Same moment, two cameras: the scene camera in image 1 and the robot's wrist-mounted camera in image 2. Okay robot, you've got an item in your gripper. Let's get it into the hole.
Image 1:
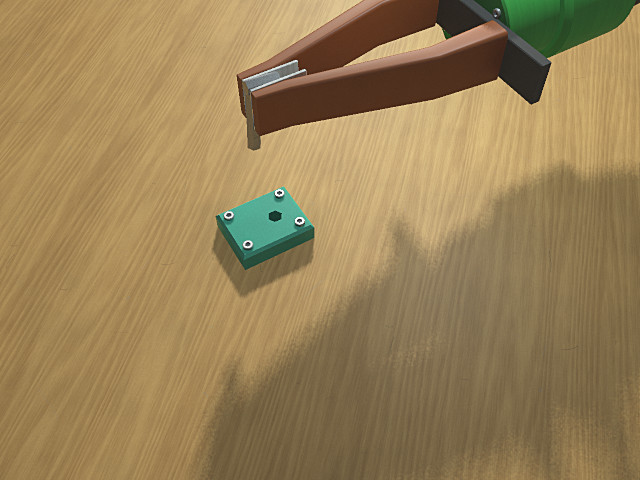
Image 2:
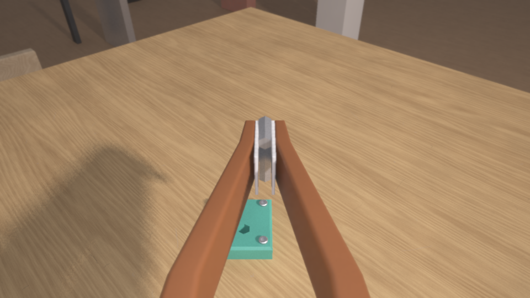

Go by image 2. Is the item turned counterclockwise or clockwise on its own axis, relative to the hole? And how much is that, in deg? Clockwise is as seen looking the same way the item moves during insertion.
0 deg

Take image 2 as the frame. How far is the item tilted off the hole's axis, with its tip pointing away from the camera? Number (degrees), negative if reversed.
4

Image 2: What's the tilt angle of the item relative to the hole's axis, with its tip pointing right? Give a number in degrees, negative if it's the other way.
0

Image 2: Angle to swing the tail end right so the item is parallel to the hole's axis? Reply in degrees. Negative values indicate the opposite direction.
0

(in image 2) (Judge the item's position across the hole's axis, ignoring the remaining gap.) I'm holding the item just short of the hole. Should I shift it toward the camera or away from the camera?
I should shift it toward the camera.

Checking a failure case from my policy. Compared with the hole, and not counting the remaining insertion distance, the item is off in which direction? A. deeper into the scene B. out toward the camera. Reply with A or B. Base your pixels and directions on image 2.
A

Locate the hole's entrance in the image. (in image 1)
(275, 216)

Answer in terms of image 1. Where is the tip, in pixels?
(254, 146)

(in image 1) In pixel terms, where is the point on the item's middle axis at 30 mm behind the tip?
(252, 96)

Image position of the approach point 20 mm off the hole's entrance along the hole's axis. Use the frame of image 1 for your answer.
(272, 190)

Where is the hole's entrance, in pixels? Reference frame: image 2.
(243, 228)

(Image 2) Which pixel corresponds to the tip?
(265, 177)

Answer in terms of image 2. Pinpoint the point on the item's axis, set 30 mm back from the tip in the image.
(264, 135)

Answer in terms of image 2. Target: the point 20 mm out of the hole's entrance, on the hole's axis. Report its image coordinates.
(242, 206)

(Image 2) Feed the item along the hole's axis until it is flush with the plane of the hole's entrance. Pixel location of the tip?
(265, 226)

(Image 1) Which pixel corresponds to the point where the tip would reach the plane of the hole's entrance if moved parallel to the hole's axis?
(260, 201)
